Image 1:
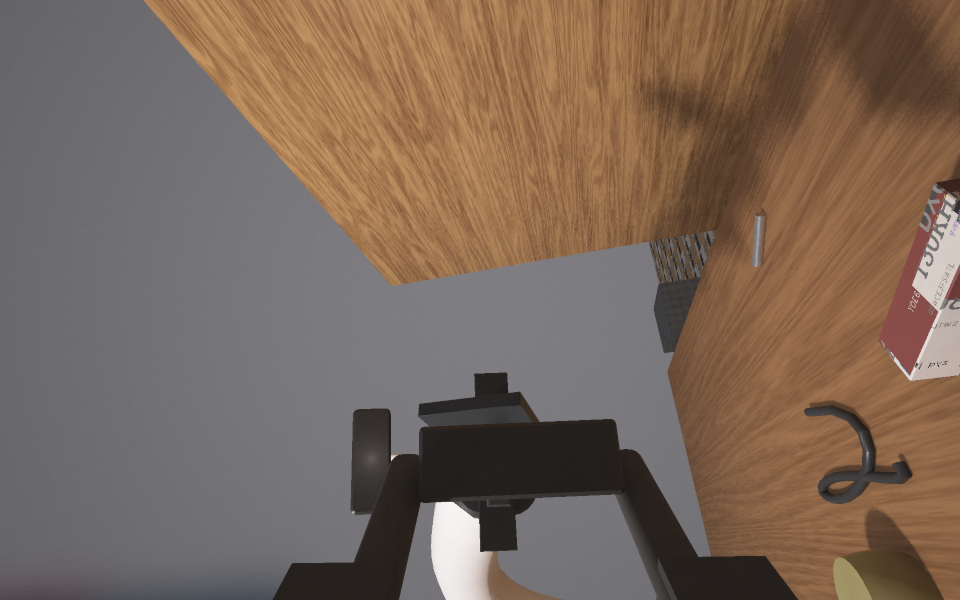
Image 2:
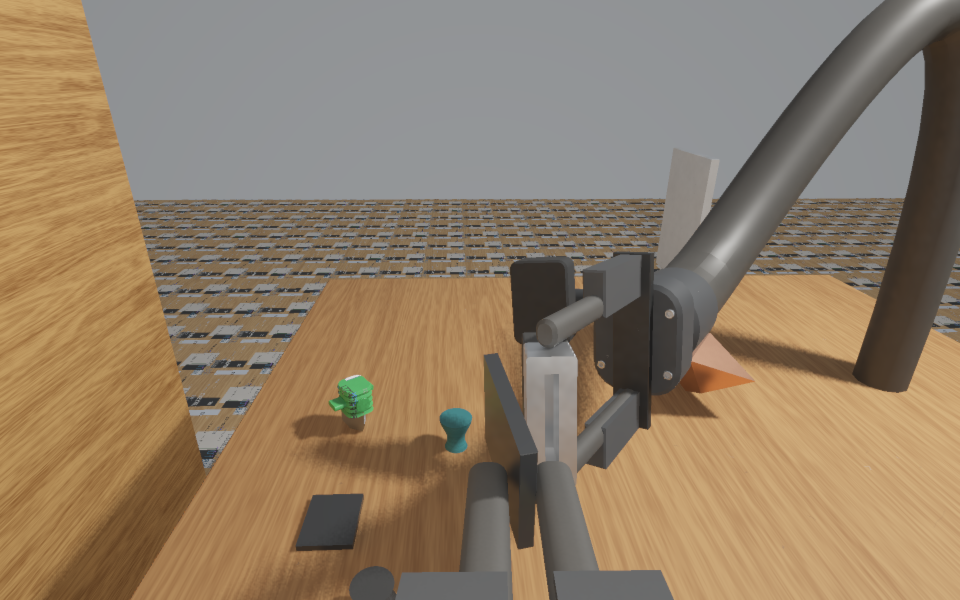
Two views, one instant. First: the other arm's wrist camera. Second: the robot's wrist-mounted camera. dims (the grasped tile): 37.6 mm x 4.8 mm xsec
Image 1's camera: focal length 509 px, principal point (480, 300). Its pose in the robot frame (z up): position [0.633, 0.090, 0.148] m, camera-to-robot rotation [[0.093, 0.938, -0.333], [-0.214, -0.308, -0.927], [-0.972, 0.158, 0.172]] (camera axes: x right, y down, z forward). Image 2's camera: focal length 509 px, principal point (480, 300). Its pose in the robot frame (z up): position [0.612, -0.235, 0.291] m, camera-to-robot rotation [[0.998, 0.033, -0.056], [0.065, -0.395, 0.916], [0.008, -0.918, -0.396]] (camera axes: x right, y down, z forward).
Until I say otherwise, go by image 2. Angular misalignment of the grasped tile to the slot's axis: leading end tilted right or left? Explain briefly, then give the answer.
Leading end at (491, 397)
30 mm back along its center line: (512, 460)
If it were straight, that would be at (490, 436)
The difference has a component of 18.4 px right
At about 3.37 px/mm, that's 18.4 / 3.37 = 5.5 mm
Its tail end leans asin(5.5 / 30) = 11° that way, so its leading end points left
Answer: Left

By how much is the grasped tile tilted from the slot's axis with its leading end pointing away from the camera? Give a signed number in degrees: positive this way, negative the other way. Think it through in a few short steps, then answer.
If it were straight, the grasped tile would be seen about 22° from end-on
It's seen about 41° from end-on
Its tail end leans 41 - 22 = 19° farther from the camera, so its leading end points closer to the camera
Answer: -19

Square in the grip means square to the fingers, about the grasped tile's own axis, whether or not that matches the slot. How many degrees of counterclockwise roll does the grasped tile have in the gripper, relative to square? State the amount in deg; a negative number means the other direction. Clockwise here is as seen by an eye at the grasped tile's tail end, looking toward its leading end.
-1

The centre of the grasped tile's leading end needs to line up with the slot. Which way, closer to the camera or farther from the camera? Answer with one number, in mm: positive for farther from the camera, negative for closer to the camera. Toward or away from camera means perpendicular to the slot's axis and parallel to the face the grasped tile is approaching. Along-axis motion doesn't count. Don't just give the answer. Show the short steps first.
Leading end at (491, 397), slot at (552, 423)
Gap along the axis ≈ 8.0 mm
Pushed straight in, it lands at (491, 389)
Its miss has a component of 40.5 px closer to the camera
Scale that way ≈ 2.57 px/mm
Offset = 40.5 / 2.57 = 15.8 mm
Answer: 15.8
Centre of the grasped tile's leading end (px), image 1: (467, 404)
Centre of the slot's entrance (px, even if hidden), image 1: (511, 467)
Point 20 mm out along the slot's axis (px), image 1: (508, 471)
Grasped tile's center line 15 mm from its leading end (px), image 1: (481, 418)
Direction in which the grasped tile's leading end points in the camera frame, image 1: [-0.31, -0.53, -0.79]
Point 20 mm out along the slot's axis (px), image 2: (558, 448)
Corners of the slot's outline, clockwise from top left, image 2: (544, 374), (558, 374), (559, 470), (545, 470)
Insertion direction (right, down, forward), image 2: [0.03, -0.19, 0.98]
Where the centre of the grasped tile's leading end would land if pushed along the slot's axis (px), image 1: (467, 399)

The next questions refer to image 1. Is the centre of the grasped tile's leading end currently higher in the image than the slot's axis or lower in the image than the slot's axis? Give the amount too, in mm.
Higher, 21.6 mm

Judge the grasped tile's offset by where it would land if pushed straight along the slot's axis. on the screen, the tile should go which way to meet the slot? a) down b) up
a
